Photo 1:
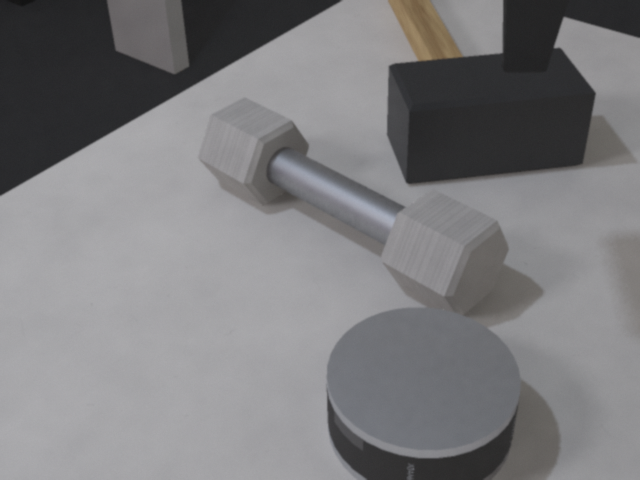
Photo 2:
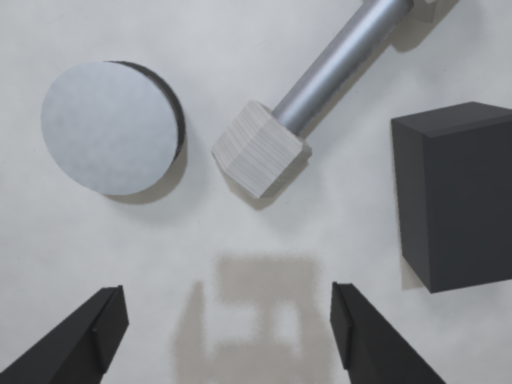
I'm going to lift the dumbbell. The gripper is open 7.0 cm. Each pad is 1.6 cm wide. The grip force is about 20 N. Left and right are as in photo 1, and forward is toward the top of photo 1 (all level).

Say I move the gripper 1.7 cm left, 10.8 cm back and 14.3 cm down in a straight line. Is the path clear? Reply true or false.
false
